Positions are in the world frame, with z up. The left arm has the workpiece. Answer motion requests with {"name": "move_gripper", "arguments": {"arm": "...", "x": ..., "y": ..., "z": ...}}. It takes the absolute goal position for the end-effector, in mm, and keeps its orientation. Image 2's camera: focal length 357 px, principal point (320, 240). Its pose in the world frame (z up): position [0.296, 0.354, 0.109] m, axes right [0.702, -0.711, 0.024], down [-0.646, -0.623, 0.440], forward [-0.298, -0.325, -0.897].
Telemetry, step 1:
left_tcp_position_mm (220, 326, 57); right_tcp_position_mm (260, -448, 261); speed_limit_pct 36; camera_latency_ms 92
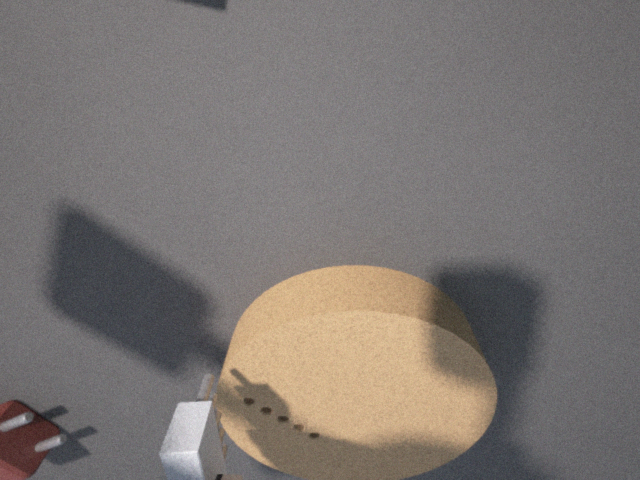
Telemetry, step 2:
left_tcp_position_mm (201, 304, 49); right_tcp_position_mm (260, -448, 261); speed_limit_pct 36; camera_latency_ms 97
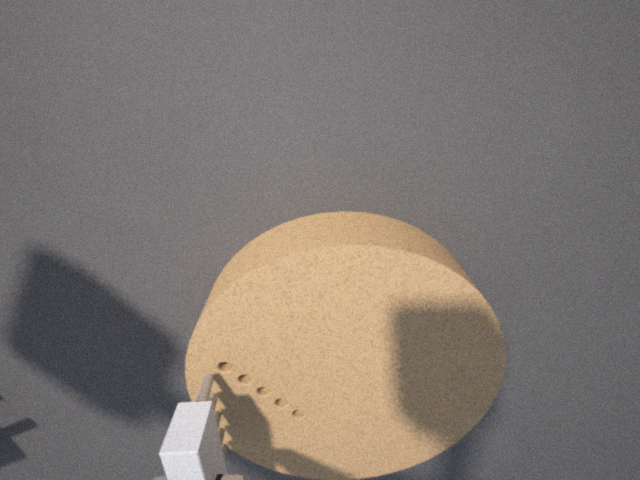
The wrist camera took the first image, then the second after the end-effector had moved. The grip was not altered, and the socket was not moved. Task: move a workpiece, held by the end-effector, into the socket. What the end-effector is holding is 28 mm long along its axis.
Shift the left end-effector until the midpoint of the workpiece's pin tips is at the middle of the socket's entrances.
{"name": "move_gripper", "arguments": {"arm": "left", "x": 215, "y": 297, "z": 45}}
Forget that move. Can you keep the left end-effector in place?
{"name": "move_gripper", "arguments": {"arm": "left", "x": 201, "y": 304, "z": 49}}
